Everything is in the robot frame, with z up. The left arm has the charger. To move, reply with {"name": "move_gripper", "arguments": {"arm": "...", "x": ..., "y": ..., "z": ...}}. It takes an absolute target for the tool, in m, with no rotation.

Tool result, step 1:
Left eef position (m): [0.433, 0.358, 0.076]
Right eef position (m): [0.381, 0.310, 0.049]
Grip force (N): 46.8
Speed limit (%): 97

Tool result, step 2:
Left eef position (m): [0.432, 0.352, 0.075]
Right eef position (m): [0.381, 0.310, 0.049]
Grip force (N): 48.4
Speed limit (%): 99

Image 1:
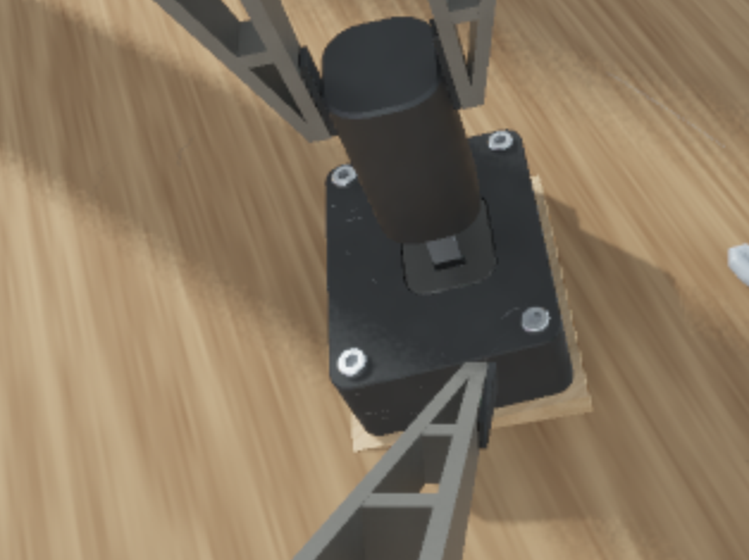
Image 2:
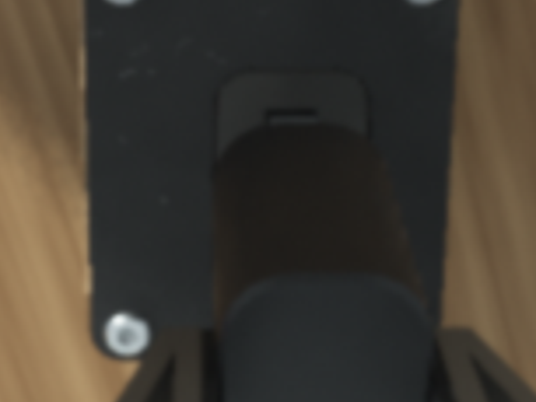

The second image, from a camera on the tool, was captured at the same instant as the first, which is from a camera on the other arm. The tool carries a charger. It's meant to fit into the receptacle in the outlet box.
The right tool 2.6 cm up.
{"name": "move_gripper", "arguments": {"arm": "right", "x": 0.381, "y": 0.310, "z": 0.075}}
